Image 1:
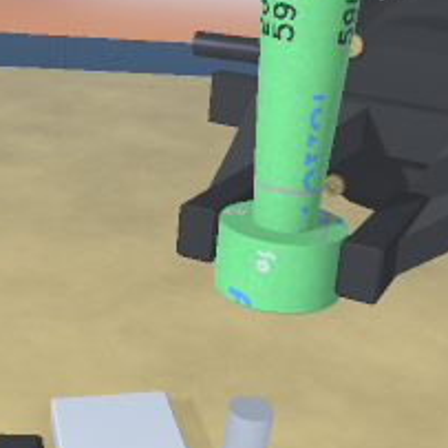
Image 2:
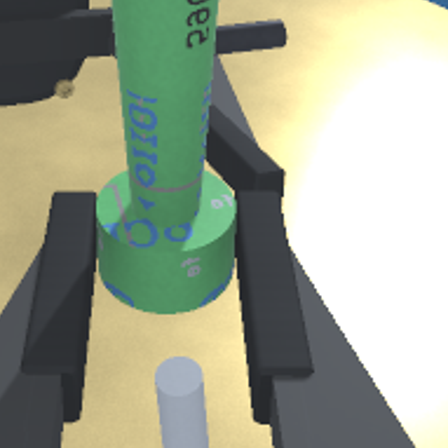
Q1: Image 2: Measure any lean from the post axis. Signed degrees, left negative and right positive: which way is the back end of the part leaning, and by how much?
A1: +4°
